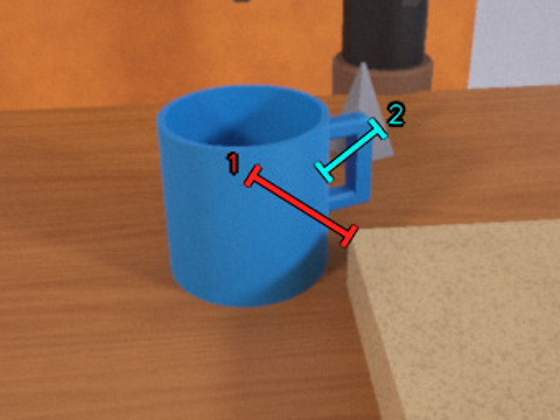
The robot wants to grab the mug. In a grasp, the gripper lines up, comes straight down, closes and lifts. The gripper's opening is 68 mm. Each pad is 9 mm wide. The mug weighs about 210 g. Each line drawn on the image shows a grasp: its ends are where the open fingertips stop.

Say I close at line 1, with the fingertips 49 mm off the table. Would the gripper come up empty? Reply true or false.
false
